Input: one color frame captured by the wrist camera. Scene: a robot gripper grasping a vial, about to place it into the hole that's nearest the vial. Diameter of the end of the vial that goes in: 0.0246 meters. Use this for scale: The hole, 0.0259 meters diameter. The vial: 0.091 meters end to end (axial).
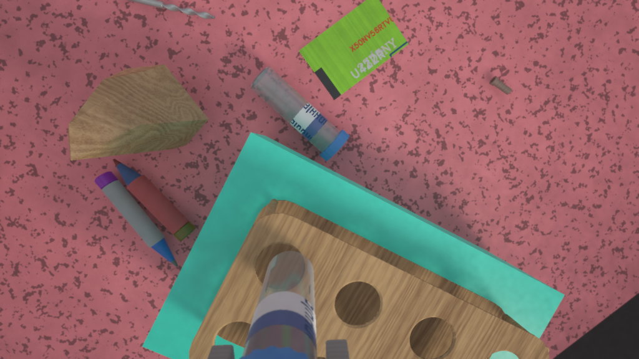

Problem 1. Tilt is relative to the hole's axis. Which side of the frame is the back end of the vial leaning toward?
Left
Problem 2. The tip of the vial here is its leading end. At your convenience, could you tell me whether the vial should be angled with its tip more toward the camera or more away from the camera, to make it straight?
Away
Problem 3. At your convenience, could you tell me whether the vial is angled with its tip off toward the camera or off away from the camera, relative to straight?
Toward
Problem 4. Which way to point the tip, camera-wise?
Away from the camera.
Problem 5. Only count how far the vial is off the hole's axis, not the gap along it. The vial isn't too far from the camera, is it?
Yes, it is.
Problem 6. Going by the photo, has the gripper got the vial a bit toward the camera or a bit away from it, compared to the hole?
A bit away from the camera, 1.2 mm.
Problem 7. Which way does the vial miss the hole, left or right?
right
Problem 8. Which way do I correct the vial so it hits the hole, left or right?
left
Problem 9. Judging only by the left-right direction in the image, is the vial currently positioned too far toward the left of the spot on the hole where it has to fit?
No
